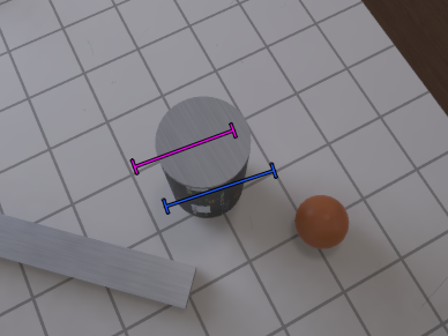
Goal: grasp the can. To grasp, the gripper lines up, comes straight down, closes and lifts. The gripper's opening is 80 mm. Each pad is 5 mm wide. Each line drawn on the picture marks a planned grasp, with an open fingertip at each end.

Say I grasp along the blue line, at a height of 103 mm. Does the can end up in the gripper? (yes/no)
no
